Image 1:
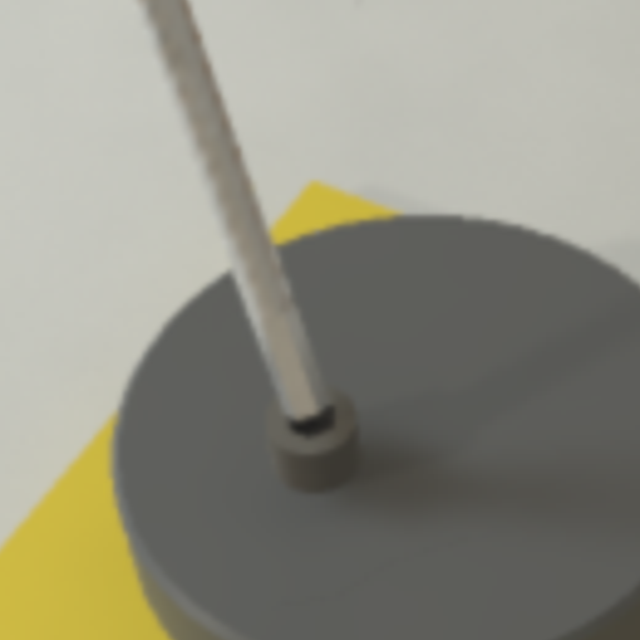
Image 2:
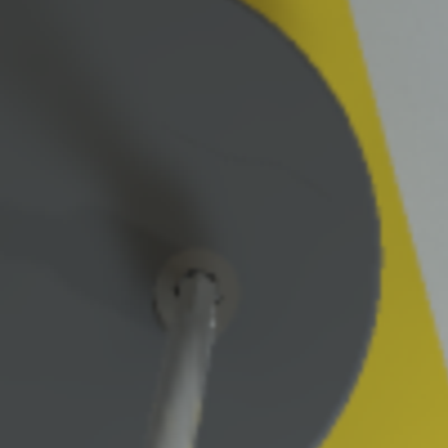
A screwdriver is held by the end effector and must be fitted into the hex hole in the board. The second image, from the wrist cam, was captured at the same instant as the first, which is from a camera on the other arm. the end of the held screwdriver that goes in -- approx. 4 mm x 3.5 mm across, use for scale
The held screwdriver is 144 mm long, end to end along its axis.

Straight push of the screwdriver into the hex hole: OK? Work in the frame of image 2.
No. Swing the screwdriver's rear end 7 degrees right and 29 degrees toward the top of the picture, pivoting on its leading end. Turn it 22 degrees counterclockwise, as seen from its rear end. Then guide it straight in.
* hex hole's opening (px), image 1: (310, 418)
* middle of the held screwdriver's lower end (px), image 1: (308, 410)
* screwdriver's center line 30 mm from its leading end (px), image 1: (194, 91)
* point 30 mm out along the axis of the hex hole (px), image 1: (272, 177)
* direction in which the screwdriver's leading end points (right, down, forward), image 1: [0.23, 0.87, 0.44]
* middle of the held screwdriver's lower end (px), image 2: (198, 293)
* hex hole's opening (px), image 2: (197, 293)
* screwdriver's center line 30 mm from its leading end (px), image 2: (173, 425)
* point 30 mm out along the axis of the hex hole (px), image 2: (221, 234)
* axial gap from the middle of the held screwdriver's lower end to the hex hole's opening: 1.0 mm
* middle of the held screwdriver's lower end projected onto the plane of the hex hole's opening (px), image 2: (197, 294)
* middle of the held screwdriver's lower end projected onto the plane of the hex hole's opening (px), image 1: (309, 417)
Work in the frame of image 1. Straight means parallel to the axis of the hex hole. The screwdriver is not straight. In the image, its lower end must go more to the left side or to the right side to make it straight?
left
